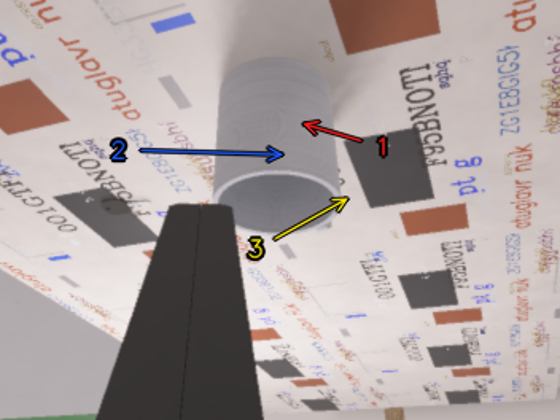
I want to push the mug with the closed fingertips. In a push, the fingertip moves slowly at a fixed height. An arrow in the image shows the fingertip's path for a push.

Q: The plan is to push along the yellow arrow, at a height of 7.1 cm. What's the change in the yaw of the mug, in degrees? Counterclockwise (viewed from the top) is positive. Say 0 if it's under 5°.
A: 36
